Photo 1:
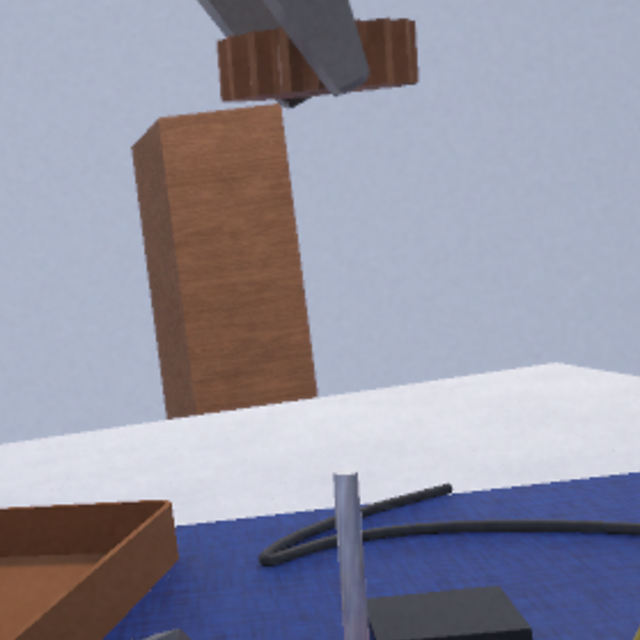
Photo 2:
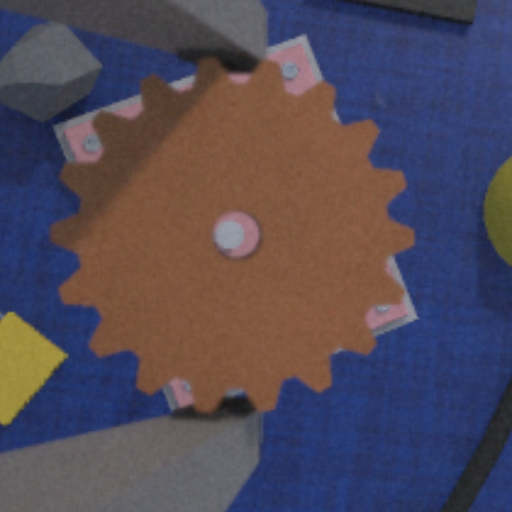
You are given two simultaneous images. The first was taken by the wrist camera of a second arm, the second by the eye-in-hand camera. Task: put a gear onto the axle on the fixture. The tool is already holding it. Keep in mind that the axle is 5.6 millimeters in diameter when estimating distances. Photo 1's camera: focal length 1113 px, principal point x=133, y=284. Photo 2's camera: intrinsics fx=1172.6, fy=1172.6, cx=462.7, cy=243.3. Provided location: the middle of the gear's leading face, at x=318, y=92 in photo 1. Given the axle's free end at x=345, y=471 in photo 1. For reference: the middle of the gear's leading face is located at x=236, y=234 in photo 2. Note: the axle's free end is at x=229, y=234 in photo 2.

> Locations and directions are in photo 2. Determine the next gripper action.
It's lined up and straight, so push it straight on.
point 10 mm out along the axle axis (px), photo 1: x=342, y=427
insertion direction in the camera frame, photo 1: [0.09, 0.99, 0.11]
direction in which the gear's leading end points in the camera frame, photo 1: [0.09, 0.99, 0.12]
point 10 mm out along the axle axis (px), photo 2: x=230, y=234
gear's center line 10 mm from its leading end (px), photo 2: x=237, y=235
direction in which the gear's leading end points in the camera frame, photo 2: [-0.20, -0.02, 0.98]
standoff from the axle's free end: 84.5 mm
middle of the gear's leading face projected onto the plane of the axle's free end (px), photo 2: x=229, y=234
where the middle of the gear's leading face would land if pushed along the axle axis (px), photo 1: x=345, y=471
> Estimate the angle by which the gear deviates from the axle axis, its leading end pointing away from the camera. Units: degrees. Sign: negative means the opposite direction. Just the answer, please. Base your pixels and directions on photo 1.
1
